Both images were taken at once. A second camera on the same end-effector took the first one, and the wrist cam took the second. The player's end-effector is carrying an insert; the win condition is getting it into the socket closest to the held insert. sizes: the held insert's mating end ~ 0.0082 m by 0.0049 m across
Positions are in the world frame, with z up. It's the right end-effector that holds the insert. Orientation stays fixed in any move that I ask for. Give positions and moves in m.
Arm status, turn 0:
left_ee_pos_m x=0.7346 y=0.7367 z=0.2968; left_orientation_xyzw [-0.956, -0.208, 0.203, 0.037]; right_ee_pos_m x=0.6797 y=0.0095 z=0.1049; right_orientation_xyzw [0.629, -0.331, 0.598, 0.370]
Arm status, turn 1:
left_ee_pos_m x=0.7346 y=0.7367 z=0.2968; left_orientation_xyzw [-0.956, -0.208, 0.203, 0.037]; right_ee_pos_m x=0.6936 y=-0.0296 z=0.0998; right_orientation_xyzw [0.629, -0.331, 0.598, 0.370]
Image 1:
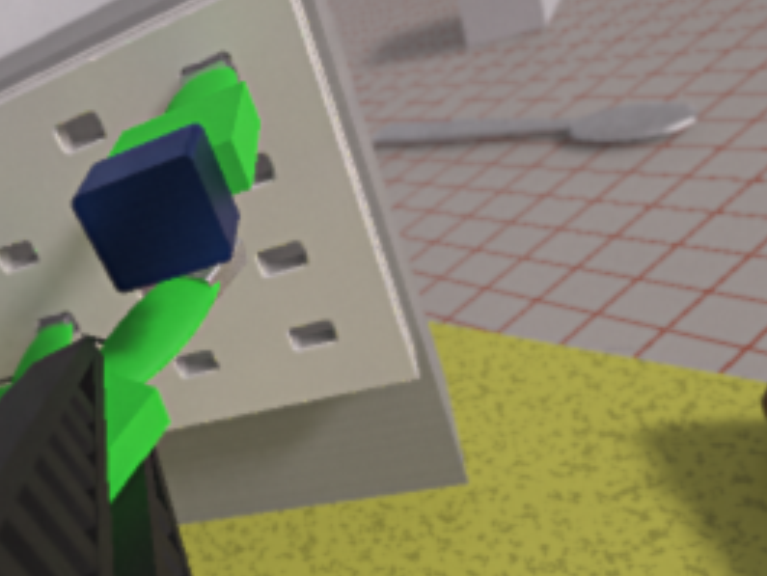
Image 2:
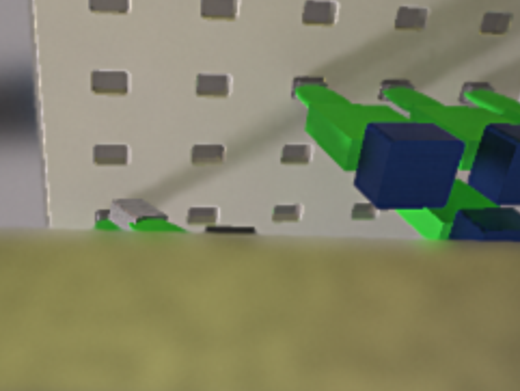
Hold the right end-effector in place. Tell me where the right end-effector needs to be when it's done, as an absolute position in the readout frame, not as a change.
x=0.6936 y=-0.0296 z=0.0998
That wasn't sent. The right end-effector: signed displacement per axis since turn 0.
x=0.0139 y=-0.0391 z=-0.0051
